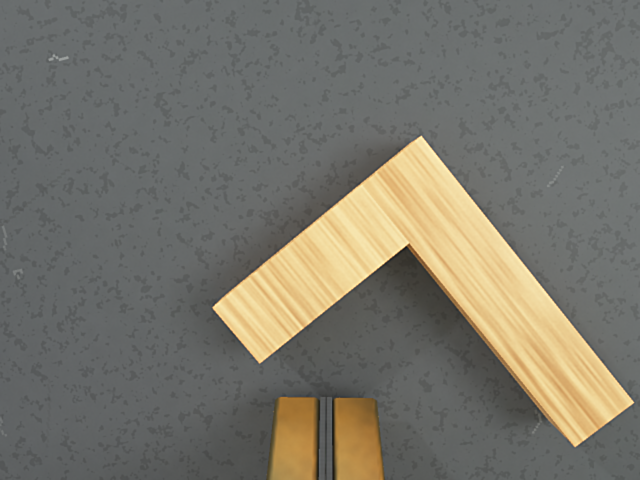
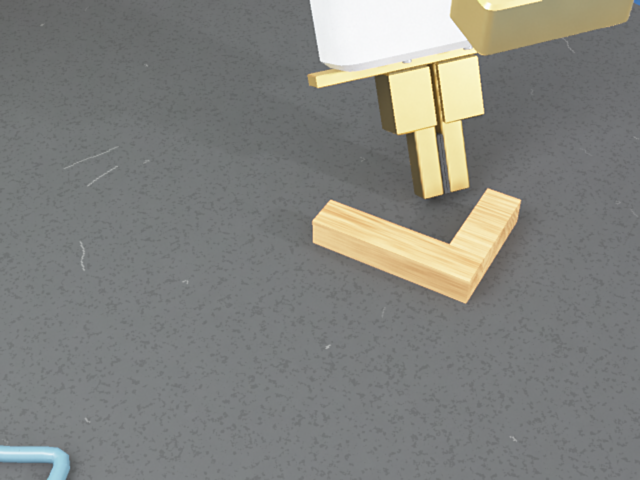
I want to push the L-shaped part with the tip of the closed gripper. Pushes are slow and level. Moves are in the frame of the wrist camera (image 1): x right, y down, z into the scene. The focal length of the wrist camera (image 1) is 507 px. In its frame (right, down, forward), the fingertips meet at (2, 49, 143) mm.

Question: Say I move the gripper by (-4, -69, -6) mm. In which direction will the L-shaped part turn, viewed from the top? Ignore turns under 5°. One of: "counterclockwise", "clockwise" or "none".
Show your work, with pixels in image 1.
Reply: The push goes from (325, 413) to (312, 165).
In image 1, it goes mostly up.
The center of mass is at (425, 283).
The push's line passes left of the center of mass.
Pushing up, left of the center of mass, turns it clockwise.
Answer: clockwise

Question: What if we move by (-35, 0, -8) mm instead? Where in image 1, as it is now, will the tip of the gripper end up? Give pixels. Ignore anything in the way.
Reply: (195, 425)
